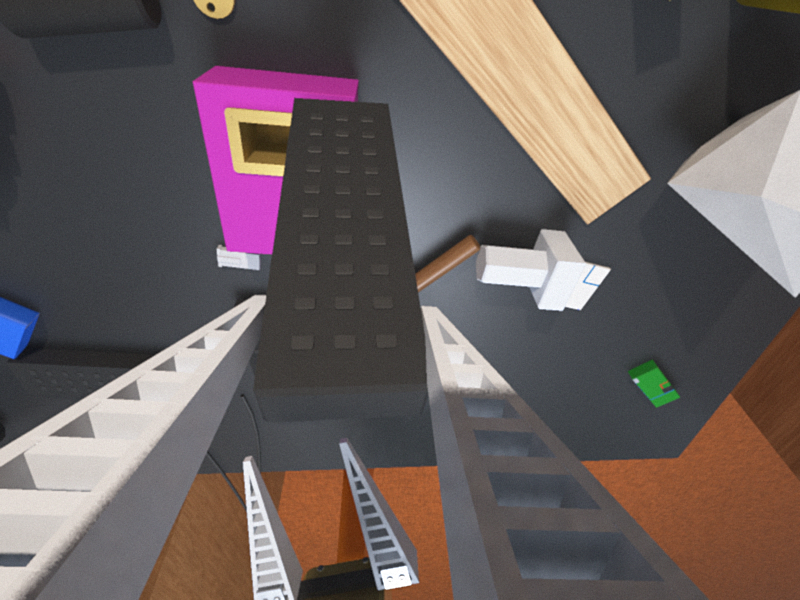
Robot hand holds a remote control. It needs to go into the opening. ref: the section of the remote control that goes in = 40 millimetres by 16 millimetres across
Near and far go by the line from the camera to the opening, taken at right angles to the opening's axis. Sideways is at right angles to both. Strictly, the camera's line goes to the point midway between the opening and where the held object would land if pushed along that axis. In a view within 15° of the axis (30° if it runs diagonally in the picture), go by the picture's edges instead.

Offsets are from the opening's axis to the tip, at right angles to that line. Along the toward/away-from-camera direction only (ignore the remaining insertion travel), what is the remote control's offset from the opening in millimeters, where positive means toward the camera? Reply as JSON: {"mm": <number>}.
{"mm": 29.3}
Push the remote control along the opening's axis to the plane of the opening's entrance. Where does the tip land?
x=344, y=108
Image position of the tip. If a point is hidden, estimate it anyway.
x=341, y=117
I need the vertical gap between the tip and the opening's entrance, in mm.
13.4
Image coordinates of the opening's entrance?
x=286, y=146
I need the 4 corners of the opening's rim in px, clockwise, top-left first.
x=238, y=121, x=331, y=129, x=331, y=169, x=244, y=162
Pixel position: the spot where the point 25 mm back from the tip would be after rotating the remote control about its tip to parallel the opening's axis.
x=337, y=136
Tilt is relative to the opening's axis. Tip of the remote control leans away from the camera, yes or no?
No
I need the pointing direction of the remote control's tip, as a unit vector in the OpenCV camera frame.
[-0.09, -0.77, 0.63]
